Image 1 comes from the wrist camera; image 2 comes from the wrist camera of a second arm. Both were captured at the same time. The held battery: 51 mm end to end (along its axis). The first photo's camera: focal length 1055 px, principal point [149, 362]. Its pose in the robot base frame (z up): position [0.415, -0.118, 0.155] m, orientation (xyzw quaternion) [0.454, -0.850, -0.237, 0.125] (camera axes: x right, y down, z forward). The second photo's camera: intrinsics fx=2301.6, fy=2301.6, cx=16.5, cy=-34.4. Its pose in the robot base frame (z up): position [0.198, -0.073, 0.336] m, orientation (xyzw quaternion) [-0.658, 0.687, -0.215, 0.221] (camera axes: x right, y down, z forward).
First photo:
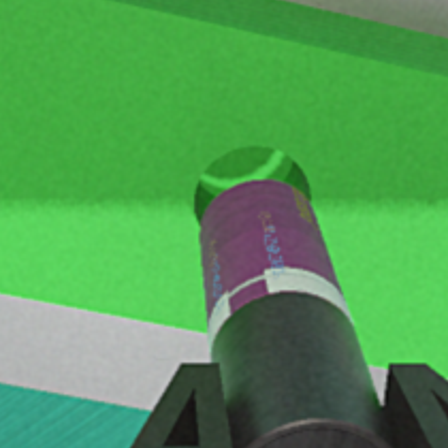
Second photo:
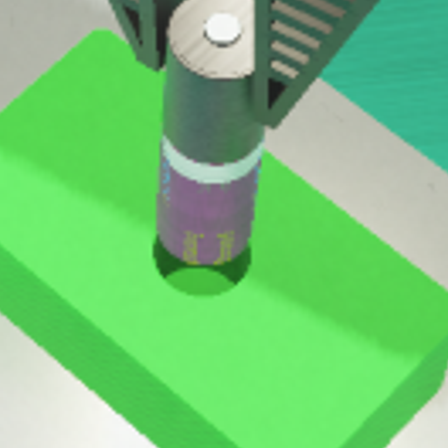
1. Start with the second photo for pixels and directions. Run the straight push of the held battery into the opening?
Yes. It's lined up and straight, so guide it straight in.
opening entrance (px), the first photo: [252, 202]
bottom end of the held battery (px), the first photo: [258, 234]
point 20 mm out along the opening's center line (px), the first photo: [266, 272]
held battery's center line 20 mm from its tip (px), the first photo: [275, 314]
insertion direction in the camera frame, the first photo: [0.00, -0.52, 0.86]
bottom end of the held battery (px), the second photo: [203, 223]
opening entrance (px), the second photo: [201, 253]
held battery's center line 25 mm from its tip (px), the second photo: [212, 134]
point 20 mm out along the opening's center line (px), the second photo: [208, 185]
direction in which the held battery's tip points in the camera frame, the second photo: [0.02, 0.58, 0.81]
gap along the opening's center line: 9 mm
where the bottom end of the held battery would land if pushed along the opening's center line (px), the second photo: [201, 254]
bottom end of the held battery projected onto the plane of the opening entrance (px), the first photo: [252, 204]

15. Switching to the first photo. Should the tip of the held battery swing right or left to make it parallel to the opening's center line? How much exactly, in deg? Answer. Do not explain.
0°
